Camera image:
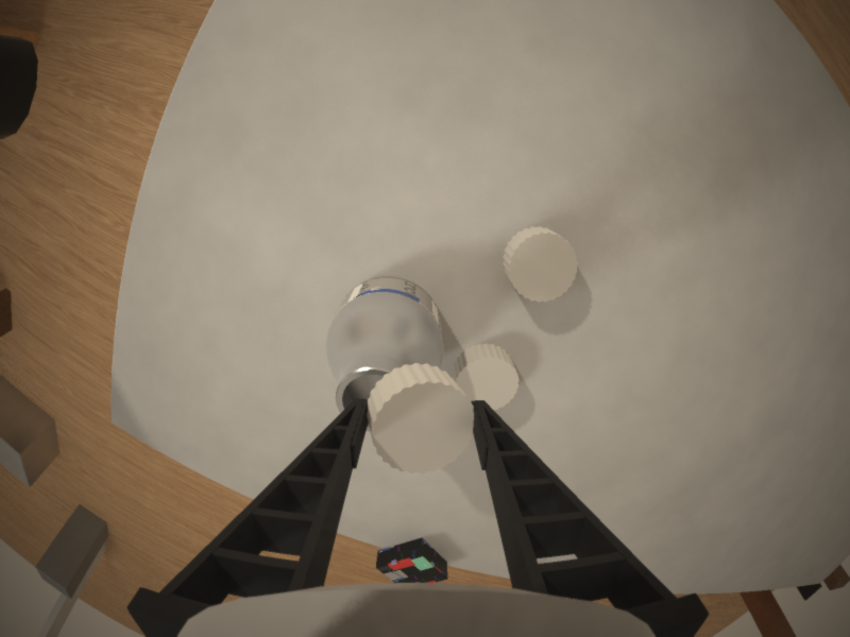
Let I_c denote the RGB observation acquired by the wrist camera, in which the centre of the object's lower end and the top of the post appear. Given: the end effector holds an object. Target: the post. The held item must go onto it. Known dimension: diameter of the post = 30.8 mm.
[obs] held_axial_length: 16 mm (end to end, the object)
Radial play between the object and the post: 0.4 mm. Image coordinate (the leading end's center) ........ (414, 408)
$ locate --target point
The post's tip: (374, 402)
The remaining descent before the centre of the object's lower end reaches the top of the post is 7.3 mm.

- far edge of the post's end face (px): (372, 431)
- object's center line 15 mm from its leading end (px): (424, 428)
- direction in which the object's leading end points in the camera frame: [-0.25, -0.25, 0.94]
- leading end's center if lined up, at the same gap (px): (372, 413)
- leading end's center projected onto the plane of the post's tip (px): (414, 396)

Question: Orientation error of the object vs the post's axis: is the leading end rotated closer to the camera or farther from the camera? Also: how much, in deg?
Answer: farther, 9°

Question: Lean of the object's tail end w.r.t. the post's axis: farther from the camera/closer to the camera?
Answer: closer

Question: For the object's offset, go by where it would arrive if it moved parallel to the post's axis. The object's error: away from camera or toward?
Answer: Toward the camera.

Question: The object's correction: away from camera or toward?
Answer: Away from the camera.

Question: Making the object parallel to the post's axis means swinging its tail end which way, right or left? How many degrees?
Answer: left, 13°

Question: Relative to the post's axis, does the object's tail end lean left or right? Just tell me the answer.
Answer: right
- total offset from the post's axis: 15.7 mm
